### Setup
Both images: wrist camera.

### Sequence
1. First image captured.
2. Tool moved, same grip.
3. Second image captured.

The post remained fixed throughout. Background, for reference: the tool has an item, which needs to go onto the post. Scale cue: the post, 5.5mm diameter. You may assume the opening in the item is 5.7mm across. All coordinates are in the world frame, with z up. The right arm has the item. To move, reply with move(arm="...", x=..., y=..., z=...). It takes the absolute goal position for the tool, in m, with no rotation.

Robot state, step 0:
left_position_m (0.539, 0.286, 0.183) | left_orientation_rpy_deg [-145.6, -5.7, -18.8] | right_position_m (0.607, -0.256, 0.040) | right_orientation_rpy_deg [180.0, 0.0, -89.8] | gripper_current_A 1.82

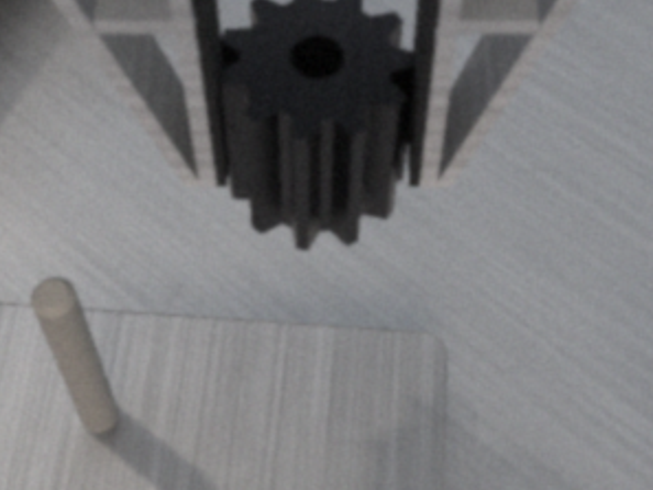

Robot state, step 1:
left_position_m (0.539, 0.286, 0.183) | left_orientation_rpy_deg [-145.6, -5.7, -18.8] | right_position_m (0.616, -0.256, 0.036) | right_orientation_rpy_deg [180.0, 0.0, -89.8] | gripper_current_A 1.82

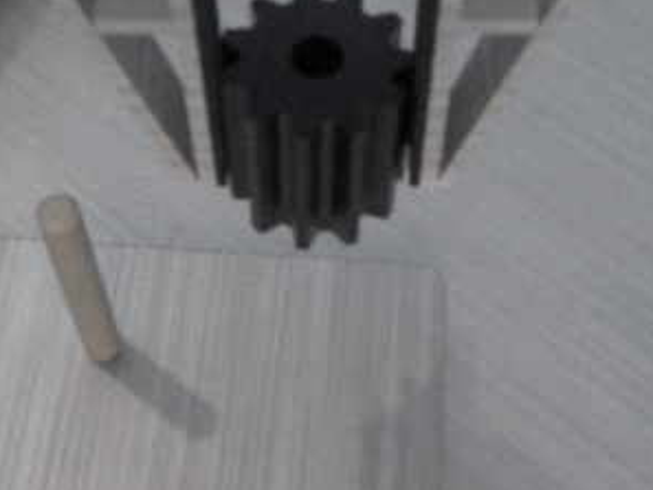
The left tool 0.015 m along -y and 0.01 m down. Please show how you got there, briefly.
Now at (0.539, 0.286, 0.183)
Move by (0.000, -0.015, -0.010)
x: 0.539 + 0.000 = 0.539
y: 0.286 - 0.015 = 0.271
z: 0.183 - 0.010 = 0.173
=> move(arm="left", x=0.539, y=0.271, z=0.173)

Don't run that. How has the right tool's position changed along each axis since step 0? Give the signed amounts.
(0.009, 0.000, -0.004)
